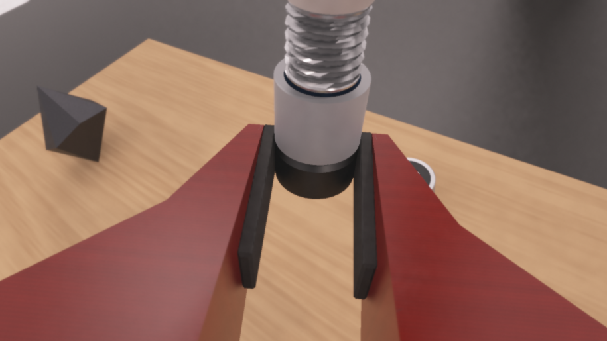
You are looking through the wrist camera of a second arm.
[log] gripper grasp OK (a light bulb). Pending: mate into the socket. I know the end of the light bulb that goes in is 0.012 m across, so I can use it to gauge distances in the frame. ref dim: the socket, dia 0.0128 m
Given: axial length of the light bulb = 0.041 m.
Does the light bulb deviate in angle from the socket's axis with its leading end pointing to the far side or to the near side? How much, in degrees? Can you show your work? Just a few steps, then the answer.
Leading end at (322, 73)
10 mm back along its center line: (328, 9)
If it were straight, that would be at (328, 9)
The difference has a component of 0.0 px to the far side
At about 3.2 px/mm, that's 0.0 / 3.2 = 0.0 mm
Its back end leans asin(0.0 / 10) = 0° that way
Answer: 0°

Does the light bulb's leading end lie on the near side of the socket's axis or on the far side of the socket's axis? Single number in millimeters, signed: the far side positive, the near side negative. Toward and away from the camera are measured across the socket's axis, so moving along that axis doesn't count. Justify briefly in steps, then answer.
Leading end at (322, 73), socket at (322, 74)
Gap along the axis ≈ 2.2 mm
Pushed straight in, it lands at (321, 84)
Its miss has a component of 10.4 px to the near side
Scale that way ≈ 3.43 px/mm
Offset = 10.4 / 3.43 = 3.0 mm
Answer: -3.0

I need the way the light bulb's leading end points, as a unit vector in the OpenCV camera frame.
[-0.02, 0.67, 0.74]

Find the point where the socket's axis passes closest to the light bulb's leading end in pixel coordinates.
(323, 62)
